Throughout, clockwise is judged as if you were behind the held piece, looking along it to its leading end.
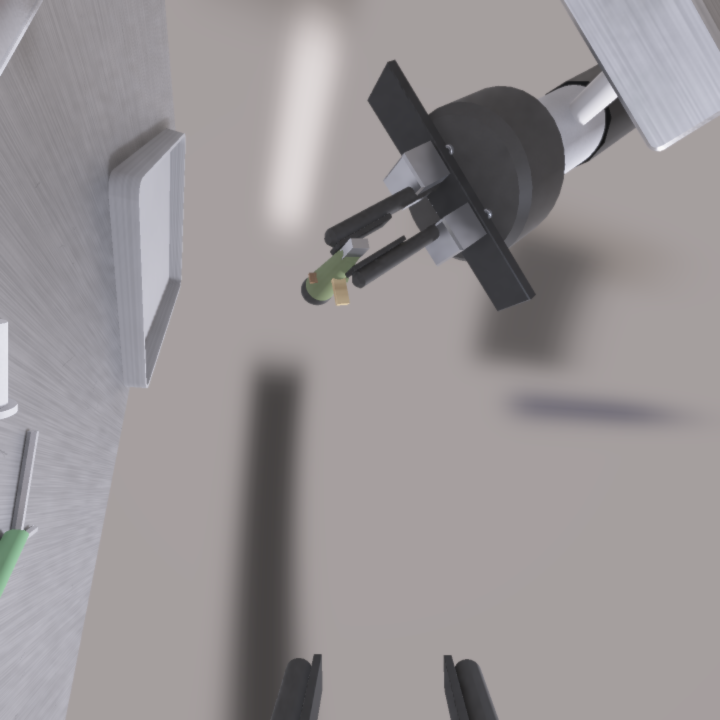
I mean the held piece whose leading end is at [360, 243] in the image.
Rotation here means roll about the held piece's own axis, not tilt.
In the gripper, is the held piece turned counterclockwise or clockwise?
counterclockwise
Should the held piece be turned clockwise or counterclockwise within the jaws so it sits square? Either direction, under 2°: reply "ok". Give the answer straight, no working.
clockwise
